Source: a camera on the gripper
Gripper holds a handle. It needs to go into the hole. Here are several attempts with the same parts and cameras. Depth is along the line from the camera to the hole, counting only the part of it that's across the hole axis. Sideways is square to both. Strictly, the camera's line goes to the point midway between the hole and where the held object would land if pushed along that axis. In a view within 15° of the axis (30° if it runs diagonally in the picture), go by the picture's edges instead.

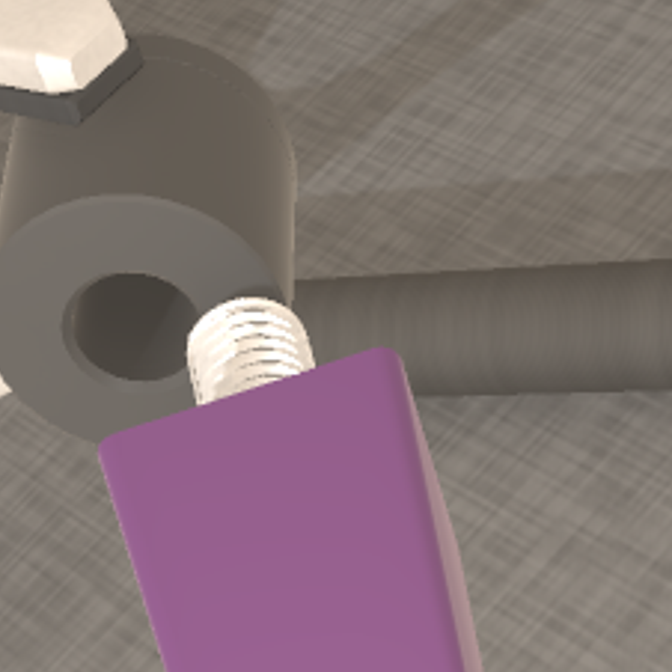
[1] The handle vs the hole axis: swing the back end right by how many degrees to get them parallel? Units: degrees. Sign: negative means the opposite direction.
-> -10.9
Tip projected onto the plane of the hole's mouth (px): (247, 333)

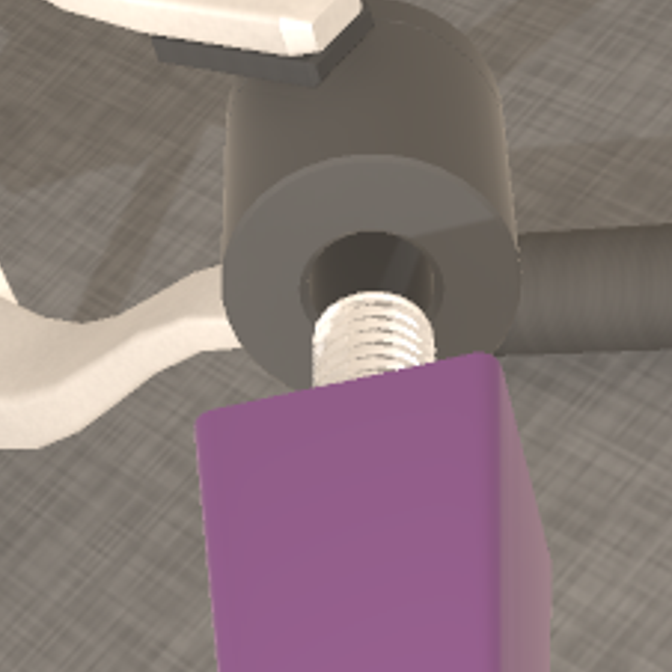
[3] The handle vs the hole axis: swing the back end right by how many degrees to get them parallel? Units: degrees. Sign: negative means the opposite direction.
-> 0.0
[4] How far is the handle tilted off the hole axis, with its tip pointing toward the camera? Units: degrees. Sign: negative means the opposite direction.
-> 0.0
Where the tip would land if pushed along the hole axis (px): (371, 290)

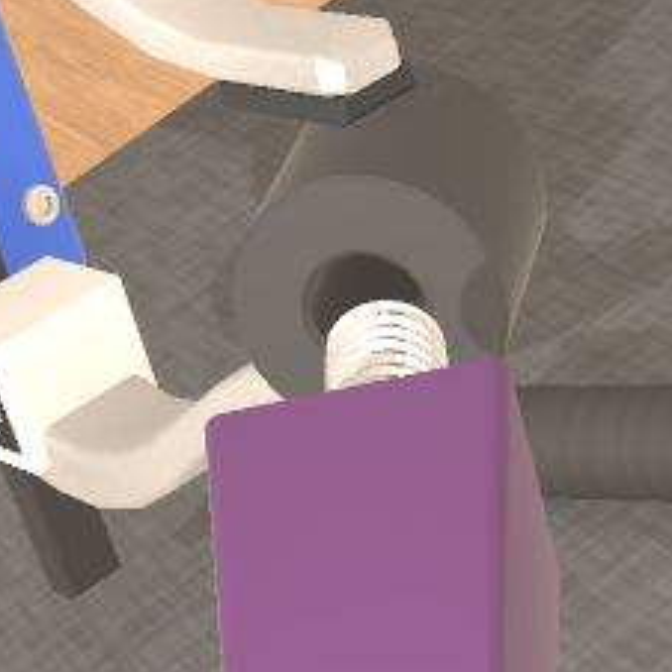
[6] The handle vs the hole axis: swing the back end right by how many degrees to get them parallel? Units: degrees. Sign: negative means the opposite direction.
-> -13.7
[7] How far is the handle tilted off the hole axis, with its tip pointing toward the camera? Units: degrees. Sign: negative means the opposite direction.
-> +3.3
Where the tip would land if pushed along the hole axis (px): (416, 273)

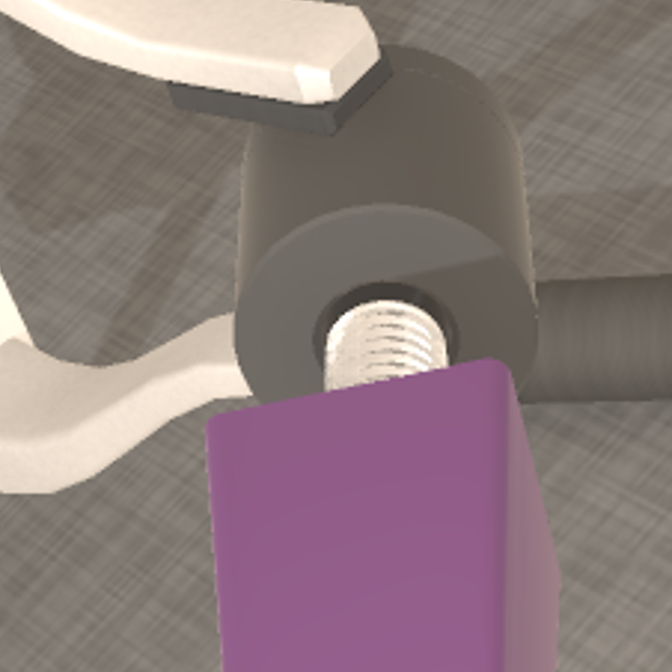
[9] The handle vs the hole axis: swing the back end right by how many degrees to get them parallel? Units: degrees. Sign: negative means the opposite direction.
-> 0.0
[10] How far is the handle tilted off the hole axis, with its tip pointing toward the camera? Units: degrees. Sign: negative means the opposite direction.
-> 0.0
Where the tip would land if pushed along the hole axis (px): (386, 342)

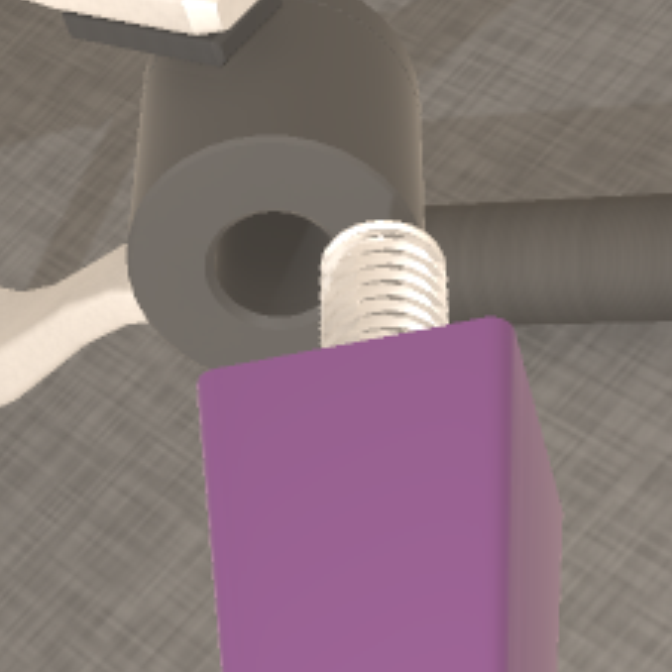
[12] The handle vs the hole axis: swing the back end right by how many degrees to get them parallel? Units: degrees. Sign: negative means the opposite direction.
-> -0.5
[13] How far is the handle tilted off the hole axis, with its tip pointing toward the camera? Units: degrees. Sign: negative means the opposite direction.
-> +6.3
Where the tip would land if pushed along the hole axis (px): (382, 195)

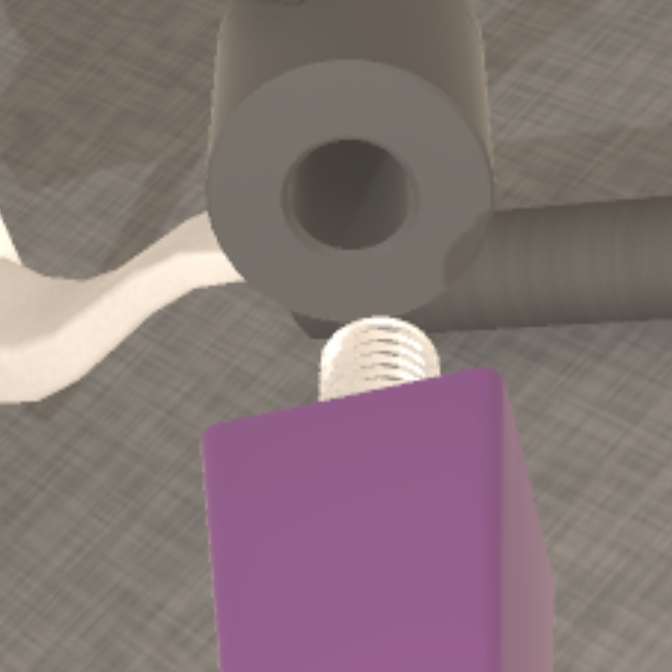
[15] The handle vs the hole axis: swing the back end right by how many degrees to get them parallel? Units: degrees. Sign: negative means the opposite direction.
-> -0.5
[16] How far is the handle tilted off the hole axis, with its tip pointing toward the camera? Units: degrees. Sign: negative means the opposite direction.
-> 0.0
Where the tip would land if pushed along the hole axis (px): (378, 243)

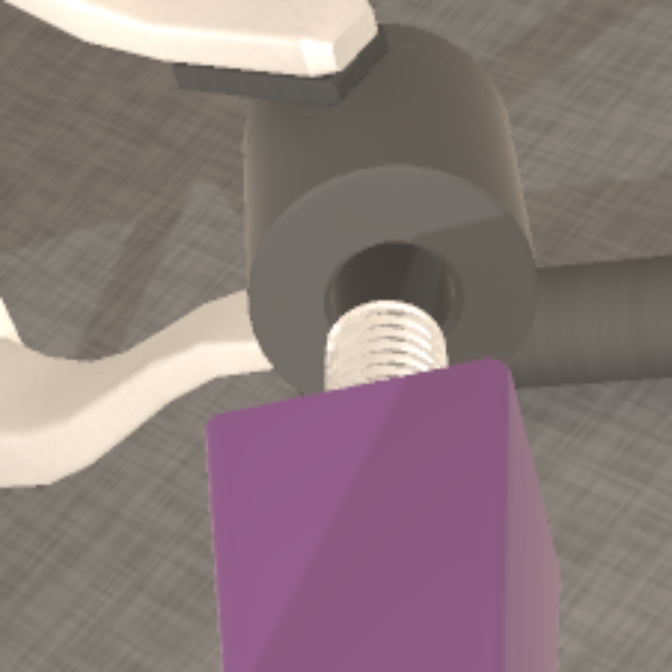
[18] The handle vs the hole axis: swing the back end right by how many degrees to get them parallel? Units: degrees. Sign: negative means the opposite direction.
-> +3.0
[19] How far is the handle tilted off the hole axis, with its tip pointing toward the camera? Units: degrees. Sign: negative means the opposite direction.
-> +1.2
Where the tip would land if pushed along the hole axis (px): (379, 278)

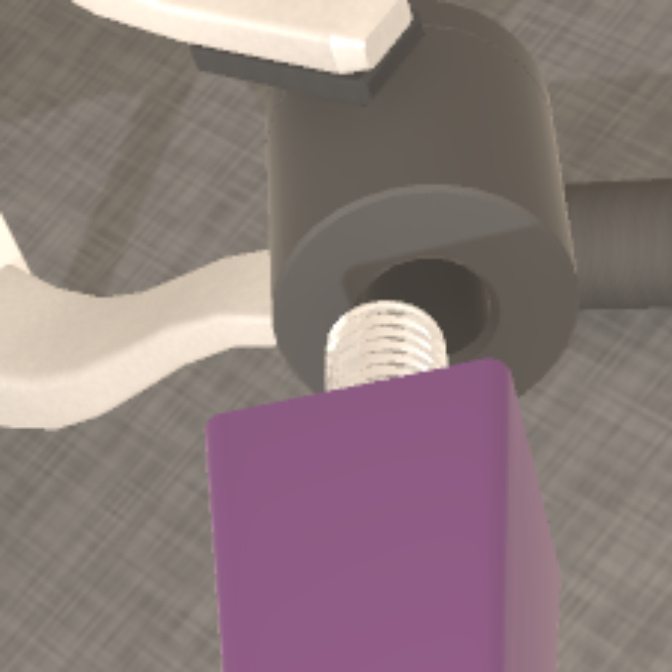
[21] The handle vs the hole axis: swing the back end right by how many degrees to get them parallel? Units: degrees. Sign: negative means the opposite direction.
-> +2.1
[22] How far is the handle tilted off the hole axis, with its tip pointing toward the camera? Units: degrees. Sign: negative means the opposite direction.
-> -5.7
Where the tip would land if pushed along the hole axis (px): (385, 340)
